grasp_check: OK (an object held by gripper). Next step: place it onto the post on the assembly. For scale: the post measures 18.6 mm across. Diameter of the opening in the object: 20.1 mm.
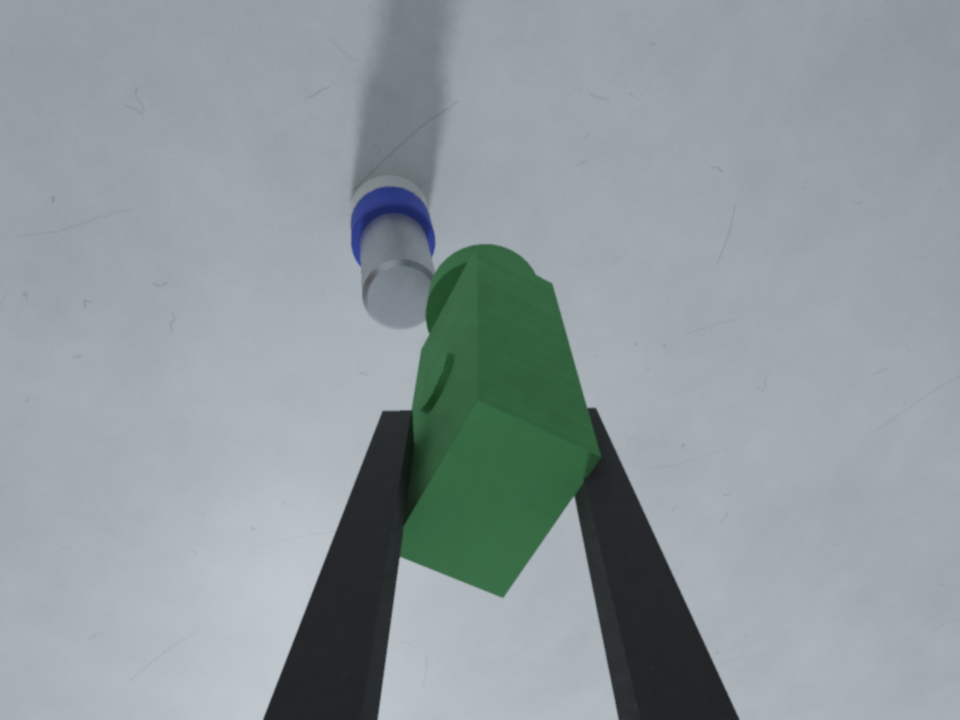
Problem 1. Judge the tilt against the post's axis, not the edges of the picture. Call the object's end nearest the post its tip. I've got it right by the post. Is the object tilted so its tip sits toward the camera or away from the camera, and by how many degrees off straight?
Tip away from the camera, 7°
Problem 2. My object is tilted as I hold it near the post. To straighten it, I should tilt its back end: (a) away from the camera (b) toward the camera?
a
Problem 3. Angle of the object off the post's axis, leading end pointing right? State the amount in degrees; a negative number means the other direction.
7
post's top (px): (401, 297)
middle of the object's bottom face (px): (484, 298)
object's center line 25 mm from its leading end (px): (486, 342)
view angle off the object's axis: 20°
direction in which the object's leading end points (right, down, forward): [-0.01, -0.43, 0.90]
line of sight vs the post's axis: 25°
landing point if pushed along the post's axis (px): (476, 275)
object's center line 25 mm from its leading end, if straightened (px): (504, 352)
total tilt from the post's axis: 10°
